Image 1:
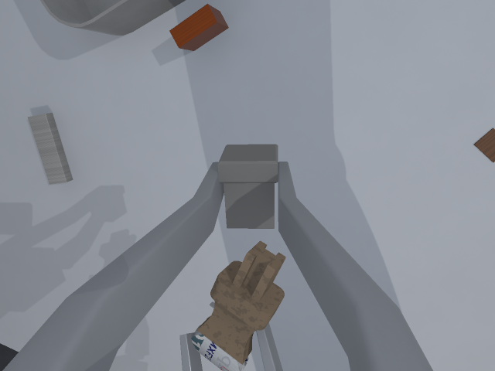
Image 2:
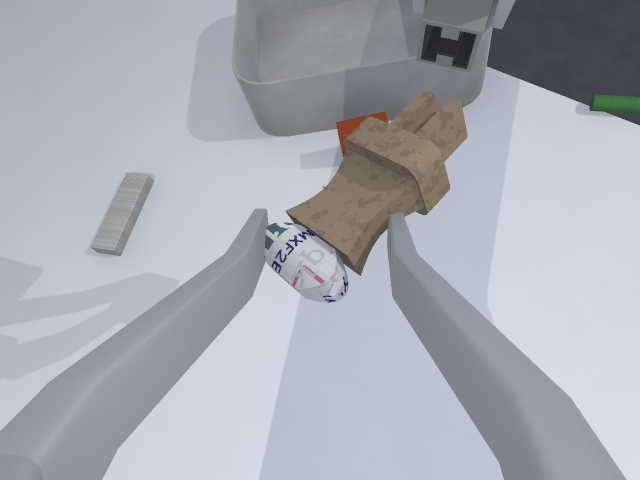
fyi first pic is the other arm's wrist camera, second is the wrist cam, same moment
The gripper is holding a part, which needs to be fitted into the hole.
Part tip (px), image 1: x=267, y=254
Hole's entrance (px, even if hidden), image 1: x=251, y=217
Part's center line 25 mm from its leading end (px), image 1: x=248, y=293
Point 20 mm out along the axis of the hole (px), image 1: x=253, y=255
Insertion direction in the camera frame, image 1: [-0.04, -0.91, -0.40]
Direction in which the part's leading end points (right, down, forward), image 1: [0.36, -0.84, -0.40]
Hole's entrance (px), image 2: x=447, y=47
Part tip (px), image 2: x=446, y=112
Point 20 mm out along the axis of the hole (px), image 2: x=430, y=96
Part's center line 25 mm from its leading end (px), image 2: x=396, y=164
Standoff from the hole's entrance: 21.9 mm
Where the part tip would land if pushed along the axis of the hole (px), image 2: x=463, y=59
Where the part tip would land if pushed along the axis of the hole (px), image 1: x=266, y=213

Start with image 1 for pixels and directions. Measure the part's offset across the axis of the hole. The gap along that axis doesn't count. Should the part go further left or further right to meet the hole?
left

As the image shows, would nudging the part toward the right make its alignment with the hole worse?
Yes

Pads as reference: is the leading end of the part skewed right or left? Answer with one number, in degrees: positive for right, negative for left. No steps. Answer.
42

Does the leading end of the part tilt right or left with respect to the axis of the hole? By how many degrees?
Right, 23°

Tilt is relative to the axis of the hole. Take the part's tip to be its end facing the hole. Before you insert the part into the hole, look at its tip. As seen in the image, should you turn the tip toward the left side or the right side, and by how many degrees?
The left side, 23 degrees

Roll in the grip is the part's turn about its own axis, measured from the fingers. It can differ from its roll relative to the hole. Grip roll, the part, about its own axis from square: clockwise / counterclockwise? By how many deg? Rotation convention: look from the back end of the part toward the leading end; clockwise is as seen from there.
Counterclockwise, 24°

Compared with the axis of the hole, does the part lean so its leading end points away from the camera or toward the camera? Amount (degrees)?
Toward, 1°

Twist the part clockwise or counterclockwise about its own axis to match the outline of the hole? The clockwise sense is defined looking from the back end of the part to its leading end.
Clockwise

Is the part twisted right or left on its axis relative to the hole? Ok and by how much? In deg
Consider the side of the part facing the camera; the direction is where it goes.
Left, 23°

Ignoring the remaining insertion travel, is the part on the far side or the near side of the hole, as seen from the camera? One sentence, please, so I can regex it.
It is on the far side.

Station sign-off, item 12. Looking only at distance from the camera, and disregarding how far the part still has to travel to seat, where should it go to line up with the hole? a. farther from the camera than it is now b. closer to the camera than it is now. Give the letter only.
b
